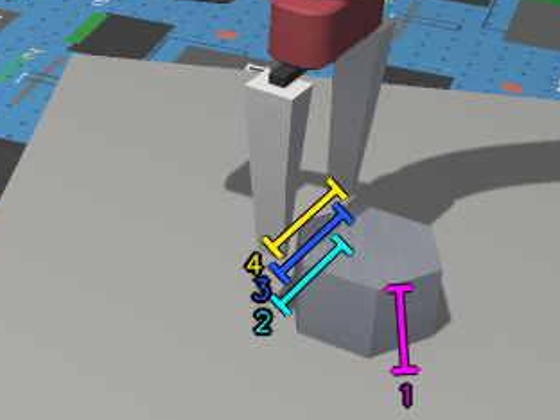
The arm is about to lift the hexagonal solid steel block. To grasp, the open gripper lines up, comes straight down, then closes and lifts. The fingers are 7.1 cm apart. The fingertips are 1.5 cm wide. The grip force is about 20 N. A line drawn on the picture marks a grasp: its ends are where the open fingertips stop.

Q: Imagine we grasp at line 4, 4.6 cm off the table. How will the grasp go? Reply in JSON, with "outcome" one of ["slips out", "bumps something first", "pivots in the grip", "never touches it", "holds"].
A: {"outcome": "never touches it"}
